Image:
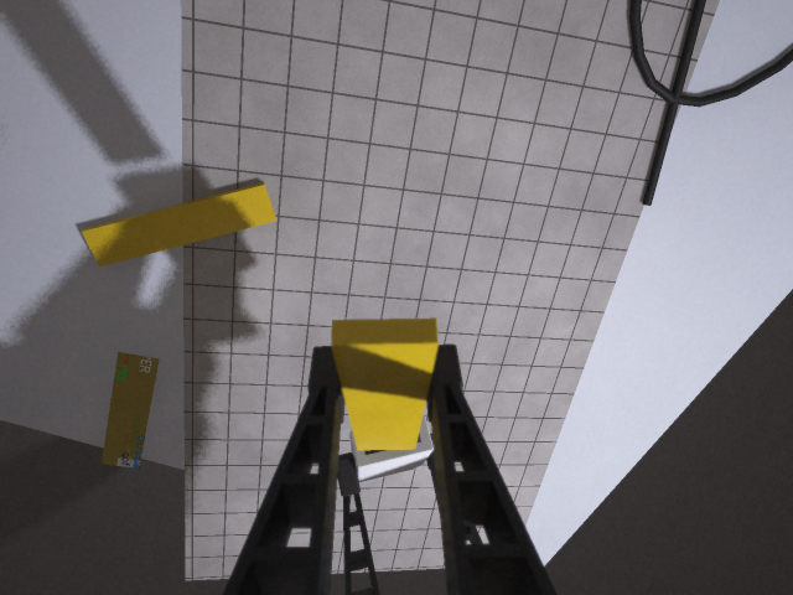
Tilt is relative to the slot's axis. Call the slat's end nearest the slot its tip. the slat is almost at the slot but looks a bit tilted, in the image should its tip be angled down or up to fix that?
its tip should be angled up.
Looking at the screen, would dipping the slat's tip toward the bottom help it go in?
No
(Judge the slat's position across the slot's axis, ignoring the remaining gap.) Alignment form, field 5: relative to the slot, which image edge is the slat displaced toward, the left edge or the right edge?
Left edge
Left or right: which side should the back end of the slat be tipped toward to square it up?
Right
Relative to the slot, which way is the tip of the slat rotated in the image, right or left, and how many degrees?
Right, 3 degrees
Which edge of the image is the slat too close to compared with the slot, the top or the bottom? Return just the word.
bottom
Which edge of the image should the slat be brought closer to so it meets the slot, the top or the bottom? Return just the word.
top
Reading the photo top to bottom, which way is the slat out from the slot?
Toward the bottom
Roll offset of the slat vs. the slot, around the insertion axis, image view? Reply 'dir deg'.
cw 13
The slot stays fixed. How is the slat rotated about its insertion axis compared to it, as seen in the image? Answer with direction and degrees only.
clockwise 13 degrees
